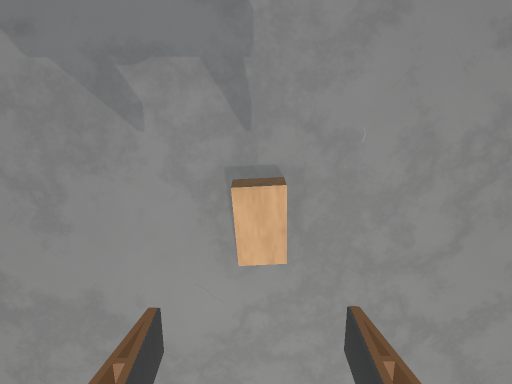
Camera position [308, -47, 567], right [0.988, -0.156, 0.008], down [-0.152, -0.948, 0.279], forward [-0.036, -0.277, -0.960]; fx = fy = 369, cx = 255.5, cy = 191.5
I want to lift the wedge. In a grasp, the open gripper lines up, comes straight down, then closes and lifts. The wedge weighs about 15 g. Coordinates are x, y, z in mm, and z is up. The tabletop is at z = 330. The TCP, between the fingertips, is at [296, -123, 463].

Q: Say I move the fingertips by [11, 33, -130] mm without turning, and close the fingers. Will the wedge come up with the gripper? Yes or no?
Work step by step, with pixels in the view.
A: Open fingertips: [215, 154] and [309, 153]
Their height above the table: 3 mm
Way in: clear.
Between the pads: nothing. They close 8 mm to the side of it.
Answer: No
